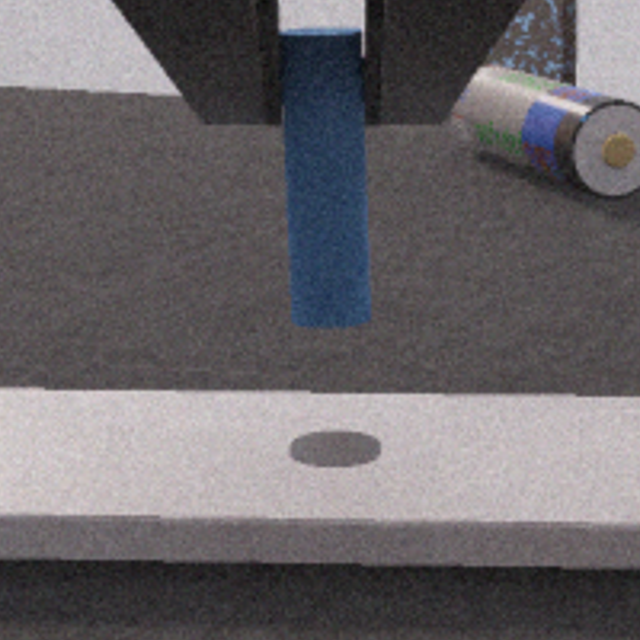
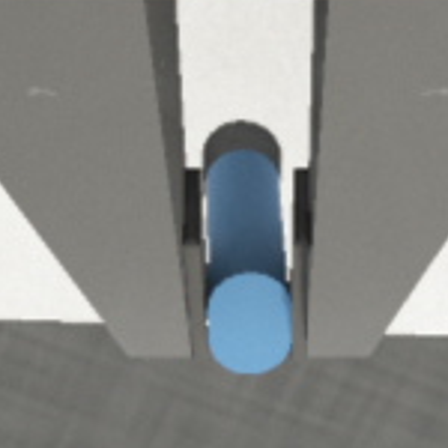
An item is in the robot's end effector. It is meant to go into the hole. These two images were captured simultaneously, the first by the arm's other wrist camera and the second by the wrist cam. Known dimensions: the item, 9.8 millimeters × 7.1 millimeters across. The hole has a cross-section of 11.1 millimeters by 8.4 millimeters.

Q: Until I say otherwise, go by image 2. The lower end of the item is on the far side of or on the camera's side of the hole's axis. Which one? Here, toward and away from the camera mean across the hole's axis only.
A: Camera's side

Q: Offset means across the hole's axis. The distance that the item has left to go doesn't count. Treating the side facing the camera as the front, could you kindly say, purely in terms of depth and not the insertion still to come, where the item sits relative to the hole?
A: In front of it

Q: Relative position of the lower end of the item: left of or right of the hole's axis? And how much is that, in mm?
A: 0.2 mm right

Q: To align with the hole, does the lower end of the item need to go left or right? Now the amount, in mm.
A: 0.2 mm left

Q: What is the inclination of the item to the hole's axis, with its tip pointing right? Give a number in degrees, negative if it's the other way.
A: -2
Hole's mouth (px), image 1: (335, 448)
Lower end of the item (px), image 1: (331, 315)
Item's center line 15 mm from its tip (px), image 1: (325, 148)
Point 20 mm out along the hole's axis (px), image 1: (335, 235)
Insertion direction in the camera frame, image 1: [0.00, 0.98, 0.18]
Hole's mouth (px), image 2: (241, 170)
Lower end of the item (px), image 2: (242, 196)
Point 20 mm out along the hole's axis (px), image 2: (238, 257)
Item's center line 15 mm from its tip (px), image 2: (246, 268)
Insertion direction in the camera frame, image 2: [0.00, -0.54, 0.84]
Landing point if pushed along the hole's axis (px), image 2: (244, 141)
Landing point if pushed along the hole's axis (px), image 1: (331, 459)
